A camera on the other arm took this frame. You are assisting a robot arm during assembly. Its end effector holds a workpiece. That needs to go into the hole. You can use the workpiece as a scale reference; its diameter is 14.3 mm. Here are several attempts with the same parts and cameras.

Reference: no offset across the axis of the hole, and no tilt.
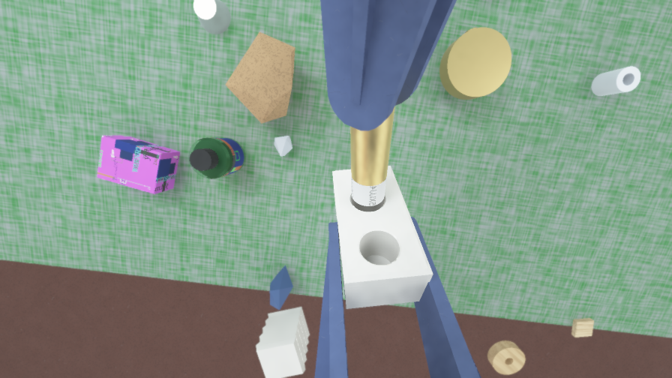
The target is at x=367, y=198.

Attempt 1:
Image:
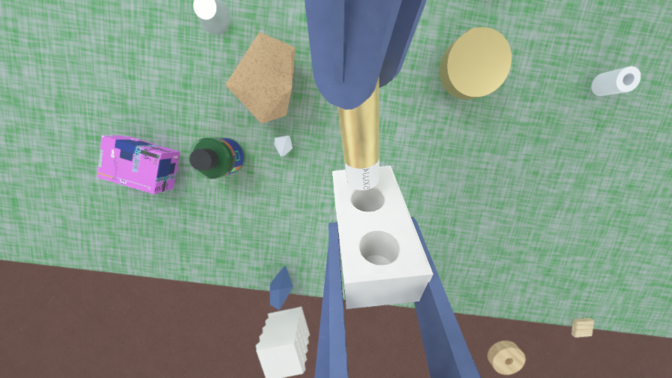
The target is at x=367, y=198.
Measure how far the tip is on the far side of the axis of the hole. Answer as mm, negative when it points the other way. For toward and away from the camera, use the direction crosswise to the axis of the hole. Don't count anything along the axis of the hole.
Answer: 5.3
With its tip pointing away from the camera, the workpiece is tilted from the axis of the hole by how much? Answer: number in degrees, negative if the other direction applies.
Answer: -1

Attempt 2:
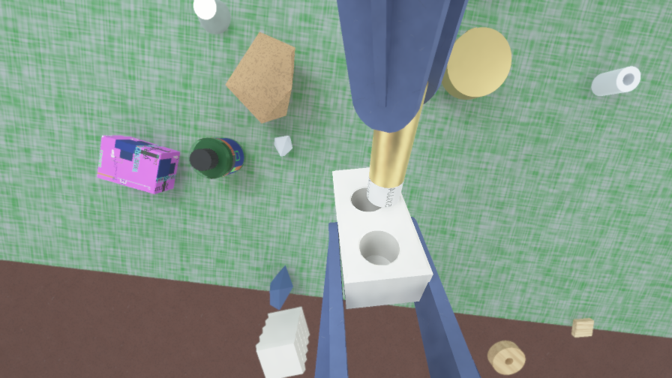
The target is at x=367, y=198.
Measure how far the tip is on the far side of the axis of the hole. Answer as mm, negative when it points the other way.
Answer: 1.6
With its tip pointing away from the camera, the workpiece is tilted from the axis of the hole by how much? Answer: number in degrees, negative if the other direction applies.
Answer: 1

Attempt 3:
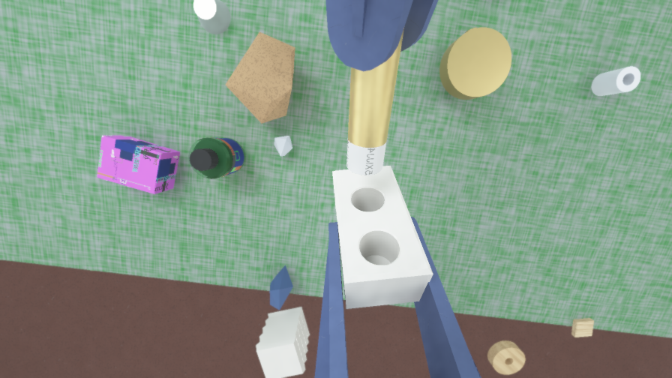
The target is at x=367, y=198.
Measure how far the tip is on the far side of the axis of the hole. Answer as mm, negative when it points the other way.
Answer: 1.0
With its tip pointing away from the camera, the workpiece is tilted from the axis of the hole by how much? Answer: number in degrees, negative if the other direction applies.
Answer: -7

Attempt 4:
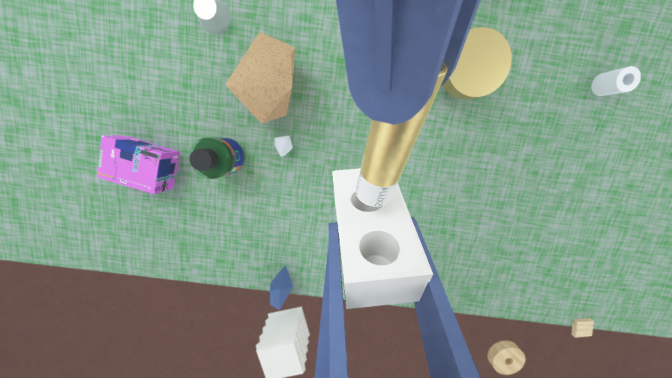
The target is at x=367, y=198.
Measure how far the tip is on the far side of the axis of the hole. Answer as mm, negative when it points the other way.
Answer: -6.3
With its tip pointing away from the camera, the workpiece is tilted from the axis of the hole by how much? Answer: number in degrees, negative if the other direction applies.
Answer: 5

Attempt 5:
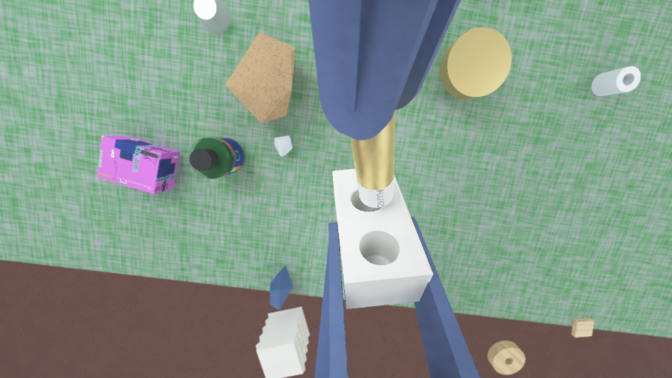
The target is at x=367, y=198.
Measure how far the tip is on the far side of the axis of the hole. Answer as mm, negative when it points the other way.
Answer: -1.9
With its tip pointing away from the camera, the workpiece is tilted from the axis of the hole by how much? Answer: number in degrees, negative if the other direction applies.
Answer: 8

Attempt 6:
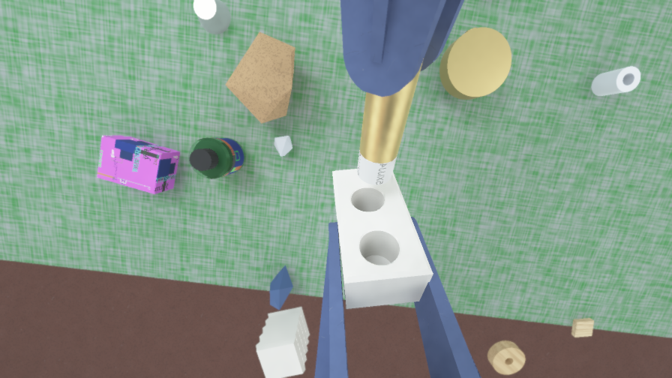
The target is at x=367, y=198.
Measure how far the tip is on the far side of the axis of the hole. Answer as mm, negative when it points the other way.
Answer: 2.5
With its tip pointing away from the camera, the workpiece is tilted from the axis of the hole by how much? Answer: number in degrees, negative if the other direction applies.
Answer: 4

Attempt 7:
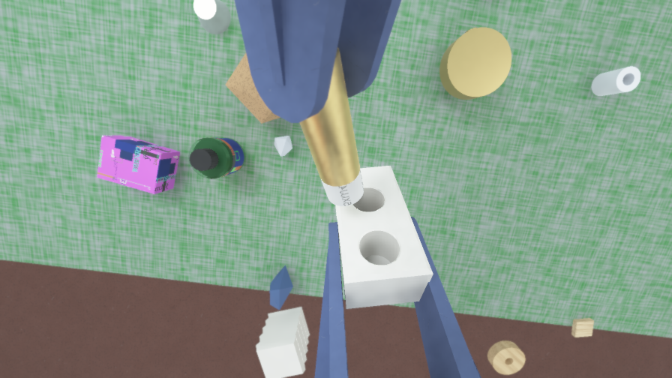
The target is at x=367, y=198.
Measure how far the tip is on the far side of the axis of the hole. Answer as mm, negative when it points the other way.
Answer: -9.0
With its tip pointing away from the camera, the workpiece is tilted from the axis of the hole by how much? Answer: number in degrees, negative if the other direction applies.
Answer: 7
